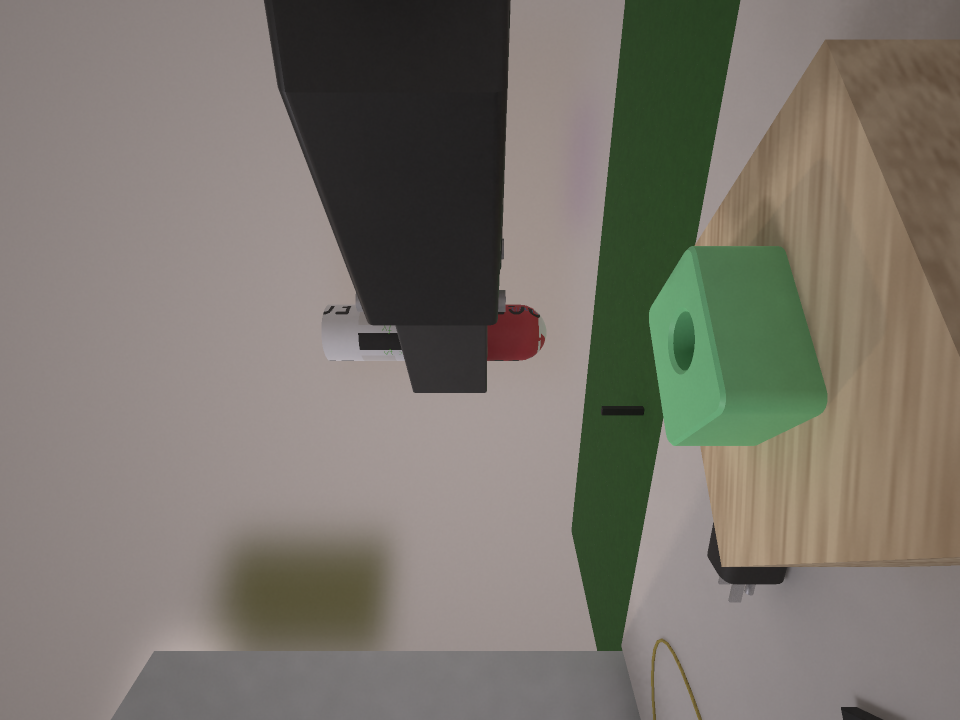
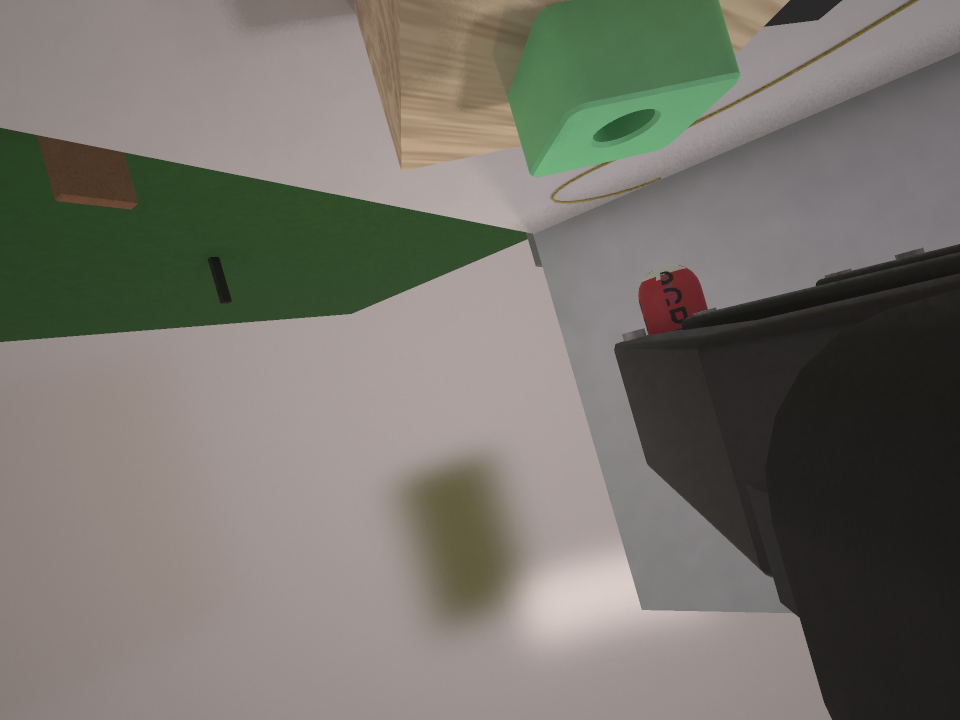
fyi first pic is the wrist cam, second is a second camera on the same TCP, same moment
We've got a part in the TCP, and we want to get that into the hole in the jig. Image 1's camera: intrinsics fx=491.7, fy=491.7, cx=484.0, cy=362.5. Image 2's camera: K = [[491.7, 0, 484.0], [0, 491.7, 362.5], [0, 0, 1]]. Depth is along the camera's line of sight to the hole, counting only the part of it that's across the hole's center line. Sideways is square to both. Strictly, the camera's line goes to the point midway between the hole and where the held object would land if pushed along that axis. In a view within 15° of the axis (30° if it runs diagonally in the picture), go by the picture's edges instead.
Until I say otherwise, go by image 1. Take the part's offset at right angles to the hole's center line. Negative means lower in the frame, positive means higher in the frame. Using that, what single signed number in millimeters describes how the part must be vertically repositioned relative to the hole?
-2.6 mm
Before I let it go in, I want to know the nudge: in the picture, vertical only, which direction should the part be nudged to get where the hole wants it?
Down
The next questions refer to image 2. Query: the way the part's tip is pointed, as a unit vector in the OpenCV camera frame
[-0.28, -0.96, 0.00]
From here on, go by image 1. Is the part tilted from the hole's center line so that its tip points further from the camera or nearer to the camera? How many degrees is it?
0°
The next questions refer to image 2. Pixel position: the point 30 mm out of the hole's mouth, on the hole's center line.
[651, 223]
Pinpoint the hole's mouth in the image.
[624, 129]
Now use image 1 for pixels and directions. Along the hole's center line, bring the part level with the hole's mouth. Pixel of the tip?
[681, 332]
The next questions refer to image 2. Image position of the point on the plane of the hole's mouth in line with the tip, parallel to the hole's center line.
[621, 127]
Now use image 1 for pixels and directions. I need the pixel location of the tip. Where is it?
[545, 332]
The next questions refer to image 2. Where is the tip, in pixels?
[661, 266]
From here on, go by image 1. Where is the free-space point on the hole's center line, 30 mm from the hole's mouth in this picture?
[587, 340]
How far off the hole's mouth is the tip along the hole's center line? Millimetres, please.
43.7 mm
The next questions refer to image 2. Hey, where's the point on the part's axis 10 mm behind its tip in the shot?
[670, 297]
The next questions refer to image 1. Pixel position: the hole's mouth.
[680, 340]
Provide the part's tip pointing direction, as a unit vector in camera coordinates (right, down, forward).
[1.00, 0.00, 0.00]
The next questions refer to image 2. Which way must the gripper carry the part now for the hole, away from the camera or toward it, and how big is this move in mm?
Away from the camera, 2.6 mm.
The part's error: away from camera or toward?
Toward the camera.
